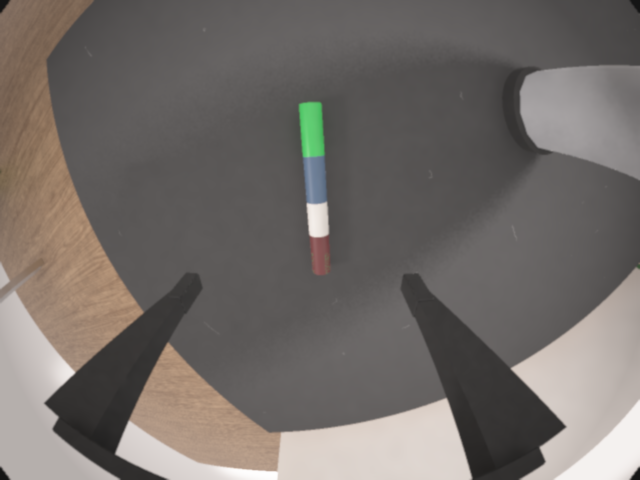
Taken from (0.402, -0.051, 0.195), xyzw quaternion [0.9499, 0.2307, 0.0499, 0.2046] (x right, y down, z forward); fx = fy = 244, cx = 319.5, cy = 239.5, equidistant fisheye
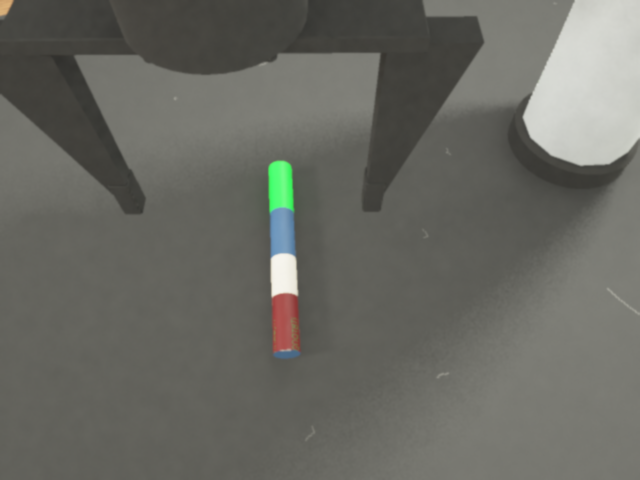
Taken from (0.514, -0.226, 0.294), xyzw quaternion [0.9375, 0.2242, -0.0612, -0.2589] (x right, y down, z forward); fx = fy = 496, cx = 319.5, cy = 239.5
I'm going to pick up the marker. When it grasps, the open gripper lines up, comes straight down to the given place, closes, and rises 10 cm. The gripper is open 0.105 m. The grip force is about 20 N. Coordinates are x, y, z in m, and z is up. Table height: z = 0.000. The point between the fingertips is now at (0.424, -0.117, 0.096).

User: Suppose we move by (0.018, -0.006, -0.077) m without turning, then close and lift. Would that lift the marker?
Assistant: No

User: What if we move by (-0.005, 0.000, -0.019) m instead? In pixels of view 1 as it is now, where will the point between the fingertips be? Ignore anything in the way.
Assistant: (292, 260)

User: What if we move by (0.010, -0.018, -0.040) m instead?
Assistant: (304, 276)
